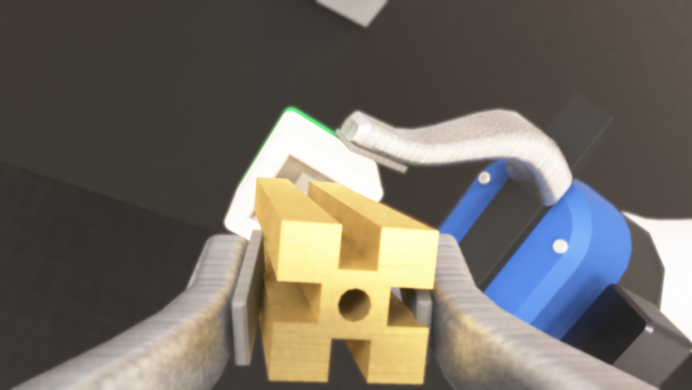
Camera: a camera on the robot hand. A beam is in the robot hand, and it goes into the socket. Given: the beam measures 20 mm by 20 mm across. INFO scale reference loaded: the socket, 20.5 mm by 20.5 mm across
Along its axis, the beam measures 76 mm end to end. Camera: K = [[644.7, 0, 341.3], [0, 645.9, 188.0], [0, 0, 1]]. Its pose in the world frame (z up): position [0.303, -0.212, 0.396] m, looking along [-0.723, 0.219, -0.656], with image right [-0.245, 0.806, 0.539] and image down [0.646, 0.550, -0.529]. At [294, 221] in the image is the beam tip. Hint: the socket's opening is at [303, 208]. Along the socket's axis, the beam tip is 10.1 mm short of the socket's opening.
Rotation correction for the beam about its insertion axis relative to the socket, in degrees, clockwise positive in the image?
+25.8
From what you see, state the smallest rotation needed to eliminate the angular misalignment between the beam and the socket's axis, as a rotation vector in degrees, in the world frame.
[-1, 18, 1]
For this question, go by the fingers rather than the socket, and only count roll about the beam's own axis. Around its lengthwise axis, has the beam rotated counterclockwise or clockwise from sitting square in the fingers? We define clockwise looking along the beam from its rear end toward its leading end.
clockwise
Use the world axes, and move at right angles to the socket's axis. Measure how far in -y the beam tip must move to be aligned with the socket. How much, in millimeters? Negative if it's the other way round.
-2
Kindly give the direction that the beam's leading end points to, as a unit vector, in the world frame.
[-0.72, 0.03, -0.69]
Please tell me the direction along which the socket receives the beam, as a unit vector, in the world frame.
[-0.90, 0.00, -0.44]
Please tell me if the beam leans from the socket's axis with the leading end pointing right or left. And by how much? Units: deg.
left, 7.0°
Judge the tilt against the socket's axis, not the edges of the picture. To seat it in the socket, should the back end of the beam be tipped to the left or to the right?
left
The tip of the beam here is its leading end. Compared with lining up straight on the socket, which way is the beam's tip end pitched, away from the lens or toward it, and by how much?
Away from the lens, 16.2°
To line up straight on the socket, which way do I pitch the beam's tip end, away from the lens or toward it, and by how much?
Toward the lens, 16.2°
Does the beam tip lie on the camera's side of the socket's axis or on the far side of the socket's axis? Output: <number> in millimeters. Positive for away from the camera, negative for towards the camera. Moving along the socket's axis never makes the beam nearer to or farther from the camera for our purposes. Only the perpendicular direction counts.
0
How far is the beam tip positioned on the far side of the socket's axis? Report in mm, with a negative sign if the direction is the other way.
0
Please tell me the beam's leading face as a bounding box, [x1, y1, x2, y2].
[249, 176, 338, 264]
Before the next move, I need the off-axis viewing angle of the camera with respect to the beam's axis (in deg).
9.9°
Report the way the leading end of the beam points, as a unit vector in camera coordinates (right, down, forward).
[-0.17, -0.09, 0.98]
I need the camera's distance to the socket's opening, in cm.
16.6 cm
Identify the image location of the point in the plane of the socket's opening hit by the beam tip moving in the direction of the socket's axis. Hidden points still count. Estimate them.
[296, 205]
